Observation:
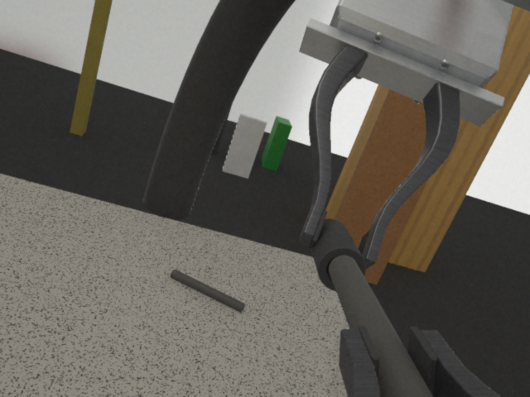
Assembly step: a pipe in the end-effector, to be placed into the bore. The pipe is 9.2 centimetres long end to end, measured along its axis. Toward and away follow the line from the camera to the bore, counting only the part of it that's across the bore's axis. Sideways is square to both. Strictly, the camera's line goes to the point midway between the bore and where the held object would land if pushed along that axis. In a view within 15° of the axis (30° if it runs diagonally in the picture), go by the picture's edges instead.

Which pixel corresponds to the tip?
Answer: [343, 268]
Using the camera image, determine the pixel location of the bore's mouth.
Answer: [342, 270]
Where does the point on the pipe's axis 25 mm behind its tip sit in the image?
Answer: [355, 295]
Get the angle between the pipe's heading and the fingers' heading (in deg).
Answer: 0
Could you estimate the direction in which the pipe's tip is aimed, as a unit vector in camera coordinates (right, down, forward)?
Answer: [-0.01, -0.21, 0.98]
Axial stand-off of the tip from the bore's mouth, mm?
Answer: 3 mm
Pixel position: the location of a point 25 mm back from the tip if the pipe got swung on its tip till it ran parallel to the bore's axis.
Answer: [355, 298]
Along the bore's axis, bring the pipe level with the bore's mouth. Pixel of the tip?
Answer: [341, 266]
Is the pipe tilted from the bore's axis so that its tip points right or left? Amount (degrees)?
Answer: 1 degree left
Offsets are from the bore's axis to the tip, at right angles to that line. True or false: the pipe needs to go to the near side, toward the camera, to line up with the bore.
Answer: False
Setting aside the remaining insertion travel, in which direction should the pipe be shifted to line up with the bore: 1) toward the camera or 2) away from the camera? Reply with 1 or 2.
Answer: 2
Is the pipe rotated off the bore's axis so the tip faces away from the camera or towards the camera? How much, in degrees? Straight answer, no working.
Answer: 2 degrees away
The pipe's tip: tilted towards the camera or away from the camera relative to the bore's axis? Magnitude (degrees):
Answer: 2 degrees away
